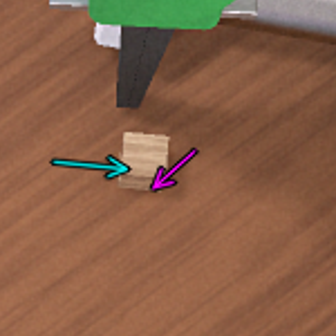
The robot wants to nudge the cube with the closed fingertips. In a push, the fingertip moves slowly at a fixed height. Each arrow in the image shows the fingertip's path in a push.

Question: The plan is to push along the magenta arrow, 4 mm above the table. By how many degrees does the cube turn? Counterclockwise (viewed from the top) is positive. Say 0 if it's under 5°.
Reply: -21
